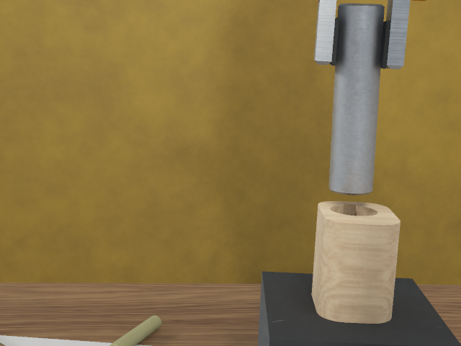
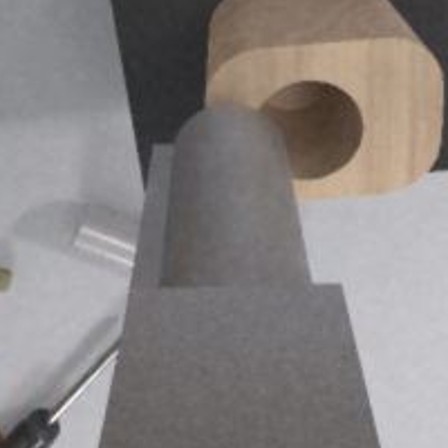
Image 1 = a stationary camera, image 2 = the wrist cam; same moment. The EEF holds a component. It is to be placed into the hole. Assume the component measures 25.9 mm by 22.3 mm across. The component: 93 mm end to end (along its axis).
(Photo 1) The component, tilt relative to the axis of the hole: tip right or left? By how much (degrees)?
Right, 1.2°

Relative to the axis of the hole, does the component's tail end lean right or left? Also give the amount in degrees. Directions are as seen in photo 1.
Left, 1.2°

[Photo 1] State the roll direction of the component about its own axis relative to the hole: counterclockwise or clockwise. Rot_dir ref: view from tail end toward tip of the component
Clockwise

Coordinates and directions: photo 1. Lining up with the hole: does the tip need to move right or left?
Right

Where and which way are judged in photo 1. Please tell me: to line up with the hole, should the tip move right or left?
Right

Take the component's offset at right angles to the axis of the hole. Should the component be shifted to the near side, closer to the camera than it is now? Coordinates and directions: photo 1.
Yes

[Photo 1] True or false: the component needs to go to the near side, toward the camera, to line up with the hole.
True

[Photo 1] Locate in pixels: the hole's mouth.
[354, 210]

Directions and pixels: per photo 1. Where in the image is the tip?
[350, 191]

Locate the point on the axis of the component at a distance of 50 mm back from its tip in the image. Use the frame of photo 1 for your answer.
[356, 92]

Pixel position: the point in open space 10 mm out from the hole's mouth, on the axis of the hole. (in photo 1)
[355, 190]

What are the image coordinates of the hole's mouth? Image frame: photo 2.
[308, 132]

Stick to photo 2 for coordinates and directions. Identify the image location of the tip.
[229, 152]

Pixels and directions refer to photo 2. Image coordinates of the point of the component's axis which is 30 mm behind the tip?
[233, 245]

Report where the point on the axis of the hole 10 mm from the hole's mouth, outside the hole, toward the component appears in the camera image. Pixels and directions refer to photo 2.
[314, 155]

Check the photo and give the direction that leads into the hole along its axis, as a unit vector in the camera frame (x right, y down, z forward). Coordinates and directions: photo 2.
[-0.06, -0.45, 0.89]

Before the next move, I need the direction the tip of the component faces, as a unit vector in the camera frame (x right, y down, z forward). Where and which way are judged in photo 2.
[-0.07, -0.47, 0.88]

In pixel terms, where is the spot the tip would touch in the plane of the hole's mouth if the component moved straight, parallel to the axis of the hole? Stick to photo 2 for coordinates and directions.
[229, 137]

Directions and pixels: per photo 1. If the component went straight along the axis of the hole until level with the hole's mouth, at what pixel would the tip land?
[349, 203]
